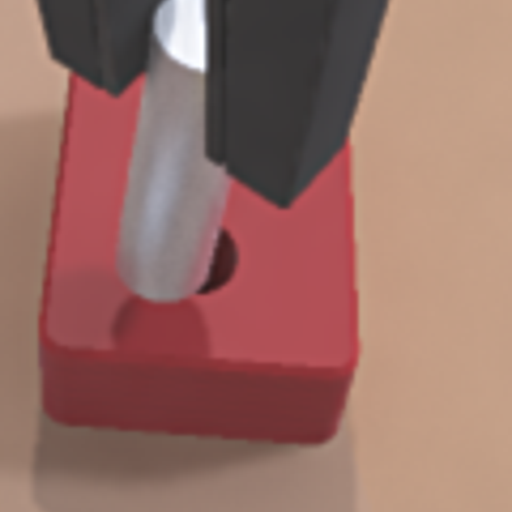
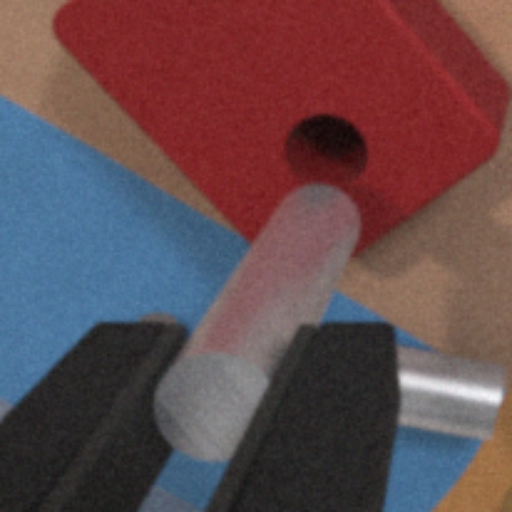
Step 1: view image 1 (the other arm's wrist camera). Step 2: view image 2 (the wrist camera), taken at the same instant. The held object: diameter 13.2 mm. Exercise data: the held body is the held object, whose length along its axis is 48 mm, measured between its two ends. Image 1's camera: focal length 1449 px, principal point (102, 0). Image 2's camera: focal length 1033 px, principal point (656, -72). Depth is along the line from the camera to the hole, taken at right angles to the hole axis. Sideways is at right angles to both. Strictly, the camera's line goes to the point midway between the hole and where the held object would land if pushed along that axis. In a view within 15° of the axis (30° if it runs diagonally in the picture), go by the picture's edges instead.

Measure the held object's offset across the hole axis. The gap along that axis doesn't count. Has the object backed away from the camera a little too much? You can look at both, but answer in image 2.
Yes
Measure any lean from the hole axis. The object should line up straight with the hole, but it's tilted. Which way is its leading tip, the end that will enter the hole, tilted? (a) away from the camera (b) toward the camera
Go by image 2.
a
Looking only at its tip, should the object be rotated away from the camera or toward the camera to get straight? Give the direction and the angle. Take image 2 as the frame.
Toward the camera, 5°
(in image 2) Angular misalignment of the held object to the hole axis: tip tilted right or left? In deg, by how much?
0°
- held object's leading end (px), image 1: (161, 260)
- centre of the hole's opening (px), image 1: (192, 254)
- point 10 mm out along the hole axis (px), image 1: (197, 216)
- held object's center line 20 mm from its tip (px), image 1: (180, 173)
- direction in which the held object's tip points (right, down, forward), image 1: [-0.09, 0.69, 0.72]
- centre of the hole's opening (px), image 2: (326, 152)
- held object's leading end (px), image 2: (317, 224)
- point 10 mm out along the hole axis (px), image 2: (308, 180)
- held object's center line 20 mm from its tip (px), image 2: (282, 286)
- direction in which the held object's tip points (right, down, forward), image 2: [-0.08, -0.15, 0.99]
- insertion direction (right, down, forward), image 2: [-0.04, -0.22, 0.98]
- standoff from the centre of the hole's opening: 8.6 mm
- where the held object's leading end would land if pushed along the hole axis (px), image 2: (332, 198)
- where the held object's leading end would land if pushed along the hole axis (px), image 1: (159, 292)
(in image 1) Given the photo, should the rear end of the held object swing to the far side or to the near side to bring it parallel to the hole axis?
near side
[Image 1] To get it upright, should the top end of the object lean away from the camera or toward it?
toward
